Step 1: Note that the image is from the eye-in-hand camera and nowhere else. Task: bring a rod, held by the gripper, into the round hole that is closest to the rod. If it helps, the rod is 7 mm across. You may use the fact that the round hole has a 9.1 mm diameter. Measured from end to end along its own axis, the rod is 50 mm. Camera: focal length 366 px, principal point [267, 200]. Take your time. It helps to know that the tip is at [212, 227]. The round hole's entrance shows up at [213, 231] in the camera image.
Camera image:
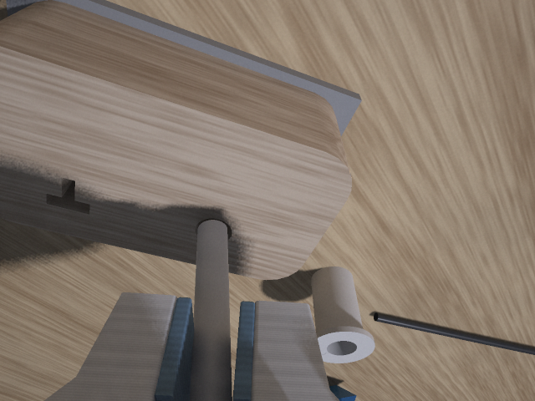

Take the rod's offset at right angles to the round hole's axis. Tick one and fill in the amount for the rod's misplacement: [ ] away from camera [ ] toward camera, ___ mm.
Toward camera, 3.3 mm
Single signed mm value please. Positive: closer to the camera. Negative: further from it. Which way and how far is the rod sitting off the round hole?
3.3
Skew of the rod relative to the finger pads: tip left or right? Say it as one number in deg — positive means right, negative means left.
-7
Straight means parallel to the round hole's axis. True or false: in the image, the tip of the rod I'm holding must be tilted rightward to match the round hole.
True
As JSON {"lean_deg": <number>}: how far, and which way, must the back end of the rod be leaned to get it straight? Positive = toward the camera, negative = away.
{"lean_deg": 2}
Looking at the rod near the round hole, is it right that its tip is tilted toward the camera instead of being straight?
Yes
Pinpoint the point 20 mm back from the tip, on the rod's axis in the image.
[211, 302]
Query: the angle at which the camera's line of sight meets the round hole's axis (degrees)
47
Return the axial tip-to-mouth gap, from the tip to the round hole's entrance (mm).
1.8
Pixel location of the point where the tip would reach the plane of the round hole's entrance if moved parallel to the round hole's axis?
[213, 222]
